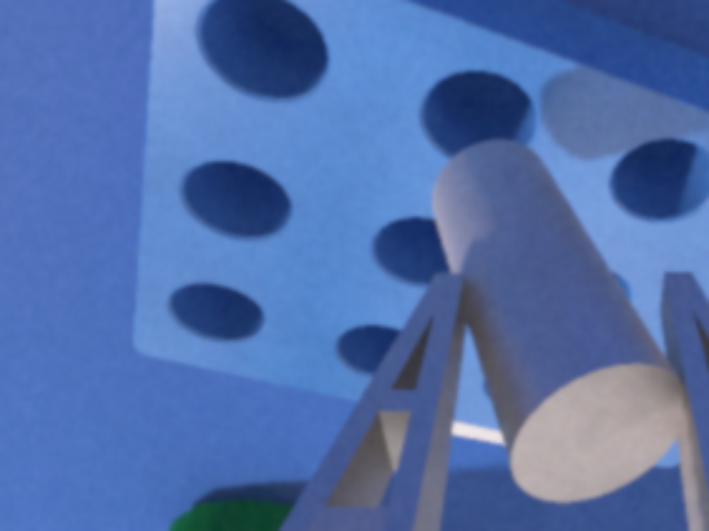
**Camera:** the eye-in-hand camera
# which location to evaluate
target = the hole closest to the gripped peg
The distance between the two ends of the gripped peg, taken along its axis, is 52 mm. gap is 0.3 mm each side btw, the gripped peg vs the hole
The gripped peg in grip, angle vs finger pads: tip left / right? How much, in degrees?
19 degrees left

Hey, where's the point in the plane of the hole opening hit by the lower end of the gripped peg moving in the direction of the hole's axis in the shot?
(499, 137)

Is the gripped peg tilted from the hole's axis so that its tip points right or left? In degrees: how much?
17 degrees left

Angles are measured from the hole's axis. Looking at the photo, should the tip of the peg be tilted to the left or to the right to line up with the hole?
To the right.

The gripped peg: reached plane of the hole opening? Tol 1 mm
No

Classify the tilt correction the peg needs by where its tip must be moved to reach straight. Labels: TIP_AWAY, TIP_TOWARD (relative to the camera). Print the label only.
TIP_TOWARD

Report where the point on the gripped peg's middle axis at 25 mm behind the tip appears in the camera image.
(533, 283)

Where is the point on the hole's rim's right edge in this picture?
(536, 129)

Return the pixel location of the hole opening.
(480, 120)

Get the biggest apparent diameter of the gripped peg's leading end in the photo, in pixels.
121

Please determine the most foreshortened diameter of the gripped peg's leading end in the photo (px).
98

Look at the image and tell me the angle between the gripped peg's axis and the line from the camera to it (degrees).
35

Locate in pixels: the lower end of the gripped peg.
(492, 193)

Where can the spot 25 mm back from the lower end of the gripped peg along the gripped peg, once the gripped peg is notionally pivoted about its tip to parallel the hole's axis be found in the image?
(477, 308)

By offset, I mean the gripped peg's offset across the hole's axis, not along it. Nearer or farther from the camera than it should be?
farther

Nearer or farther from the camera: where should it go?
nearer
